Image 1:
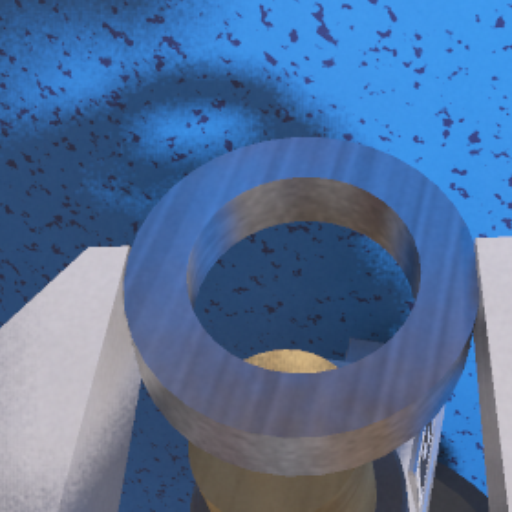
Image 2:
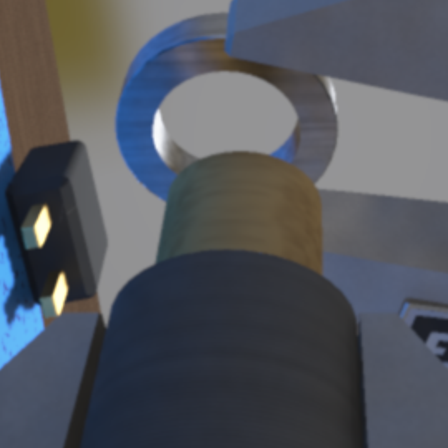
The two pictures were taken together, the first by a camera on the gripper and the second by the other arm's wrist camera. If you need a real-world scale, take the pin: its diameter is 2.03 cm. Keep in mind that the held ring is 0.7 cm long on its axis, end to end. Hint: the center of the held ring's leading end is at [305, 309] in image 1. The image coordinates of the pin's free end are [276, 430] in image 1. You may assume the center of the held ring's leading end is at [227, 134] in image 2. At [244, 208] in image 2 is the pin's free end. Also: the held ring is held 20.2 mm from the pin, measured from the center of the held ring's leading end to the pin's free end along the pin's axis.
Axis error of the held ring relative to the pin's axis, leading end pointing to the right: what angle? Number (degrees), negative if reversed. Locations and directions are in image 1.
-6.8
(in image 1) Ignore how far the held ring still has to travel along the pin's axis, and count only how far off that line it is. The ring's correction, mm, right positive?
-6.3 mm
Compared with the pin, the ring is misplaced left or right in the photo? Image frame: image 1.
Right
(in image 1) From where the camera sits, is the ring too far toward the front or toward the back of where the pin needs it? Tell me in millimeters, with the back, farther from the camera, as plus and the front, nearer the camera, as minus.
+1.2 mm
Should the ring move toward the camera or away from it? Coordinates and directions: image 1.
toward
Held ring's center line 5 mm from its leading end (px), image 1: [305, 280]
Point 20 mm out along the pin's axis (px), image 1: [247, 339]
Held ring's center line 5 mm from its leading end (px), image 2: [228, 116]
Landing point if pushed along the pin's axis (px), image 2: [216, 233]
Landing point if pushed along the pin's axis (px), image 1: [326, 403]
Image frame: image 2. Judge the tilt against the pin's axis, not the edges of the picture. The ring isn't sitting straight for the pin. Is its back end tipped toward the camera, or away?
Away
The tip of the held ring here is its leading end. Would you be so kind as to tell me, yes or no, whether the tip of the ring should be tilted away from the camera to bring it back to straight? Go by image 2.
Yes
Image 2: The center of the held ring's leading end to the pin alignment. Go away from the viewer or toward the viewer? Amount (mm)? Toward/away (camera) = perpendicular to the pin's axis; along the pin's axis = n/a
5.4 mm toward
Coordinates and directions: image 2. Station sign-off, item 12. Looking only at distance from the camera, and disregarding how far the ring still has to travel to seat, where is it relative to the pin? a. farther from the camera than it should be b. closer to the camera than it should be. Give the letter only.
a
